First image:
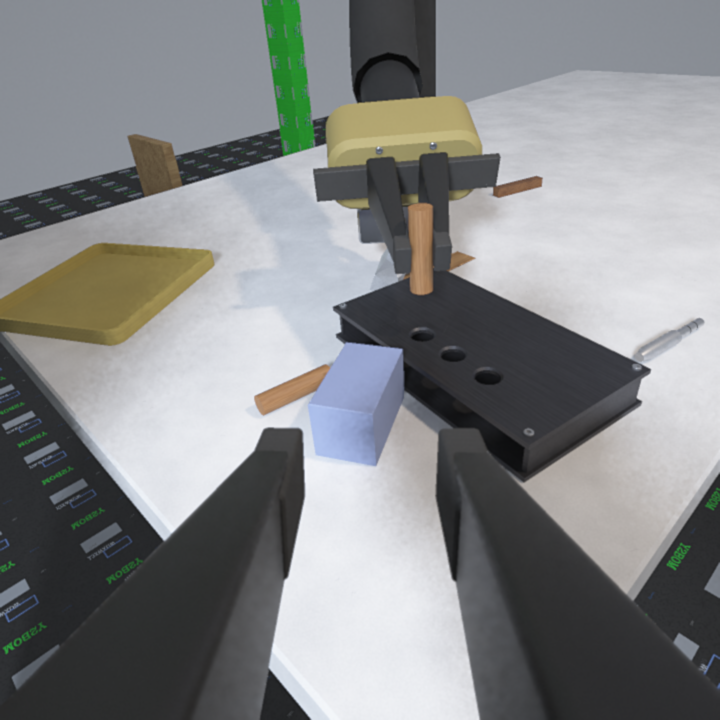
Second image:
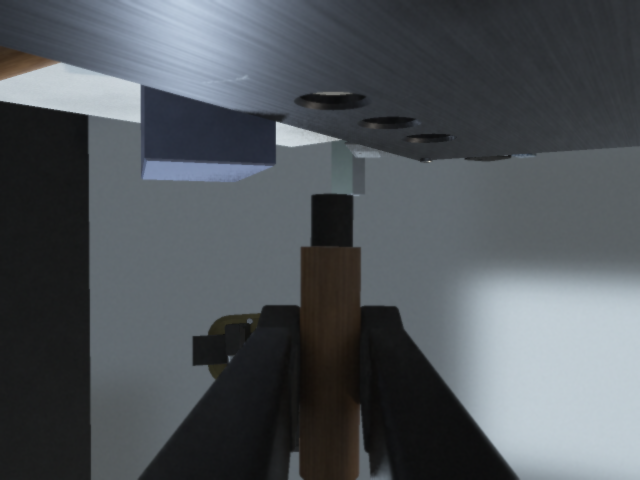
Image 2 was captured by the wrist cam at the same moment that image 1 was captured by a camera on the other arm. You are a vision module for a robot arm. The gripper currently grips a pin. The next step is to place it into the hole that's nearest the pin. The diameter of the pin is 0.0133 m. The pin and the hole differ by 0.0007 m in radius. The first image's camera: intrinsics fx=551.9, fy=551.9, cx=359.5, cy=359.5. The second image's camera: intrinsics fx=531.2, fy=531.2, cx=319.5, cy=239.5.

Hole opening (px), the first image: (422, 334)
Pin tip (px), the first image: (421, 289)
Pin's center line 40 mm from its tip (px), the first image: (420, 224)
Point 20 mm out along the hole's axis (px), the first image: (422, 306)
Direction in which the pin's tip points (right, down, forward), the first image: [0.07, 0.84, 0.54]
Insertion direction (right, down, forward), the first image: [0.07, 0.82, 0.57]
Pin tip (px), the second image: (330, 247)
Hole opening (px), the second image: (332, 101)
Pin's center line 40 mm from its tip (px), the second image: (329, 428)
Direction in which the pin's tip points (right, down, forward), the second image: [0.01, -1.00, 0.00]
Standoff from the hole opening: 31.8 mm
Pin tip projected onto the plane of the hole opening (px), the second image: (331, 102)
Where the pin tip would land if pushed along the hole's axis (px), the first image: (421, 334)
